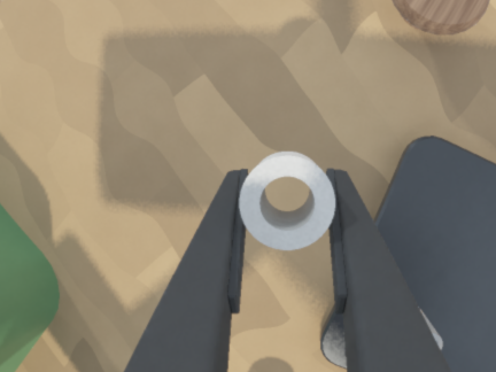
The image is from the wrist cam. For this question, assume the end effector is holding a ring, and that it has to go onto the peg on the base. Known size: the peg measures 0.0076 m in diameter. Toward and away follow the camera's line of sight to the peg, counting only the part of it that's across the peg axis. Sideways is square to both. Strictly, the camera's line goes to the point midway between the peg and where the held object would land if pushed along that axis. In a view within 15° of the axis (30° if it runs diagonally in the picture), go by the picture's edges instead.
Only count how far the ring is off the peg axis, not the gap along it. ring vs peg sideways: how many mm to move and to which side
16.6 mm, right
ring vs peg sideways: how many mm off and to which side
16.6 mm, left
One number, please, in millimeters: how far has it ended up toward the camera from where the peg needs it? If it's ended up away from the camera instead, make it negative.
+53.0 mm
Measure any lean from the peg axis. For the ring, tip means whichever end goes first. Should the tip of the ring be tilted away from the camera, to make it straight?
Yes
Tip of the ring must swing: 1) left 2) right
2
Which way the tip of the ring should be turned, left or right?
It should be turned to the right.
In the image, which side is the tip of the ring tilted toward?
Left
